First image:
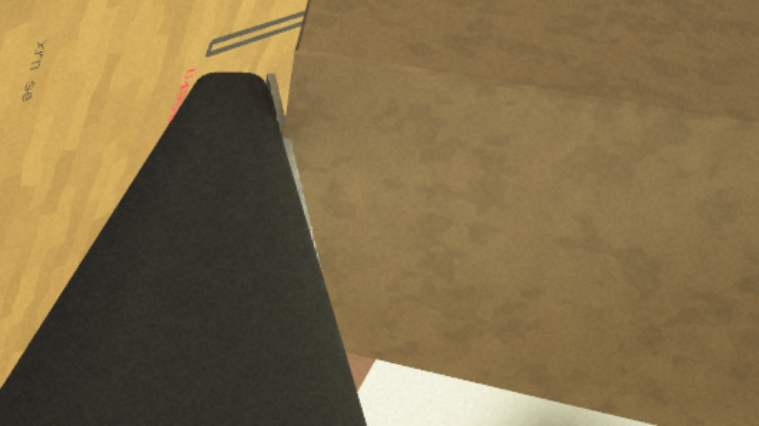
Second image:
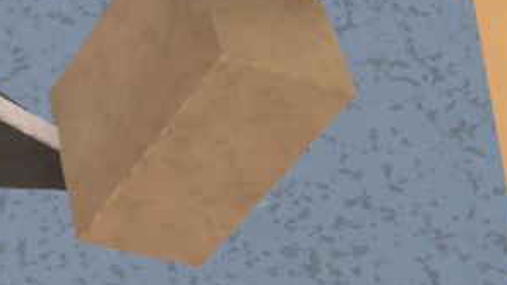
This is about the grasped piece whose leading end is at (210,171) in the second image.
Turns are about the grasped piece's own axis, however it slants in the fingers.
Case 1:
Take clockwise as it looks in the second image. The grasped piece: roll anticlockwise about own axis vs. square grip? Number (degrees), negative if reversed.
16
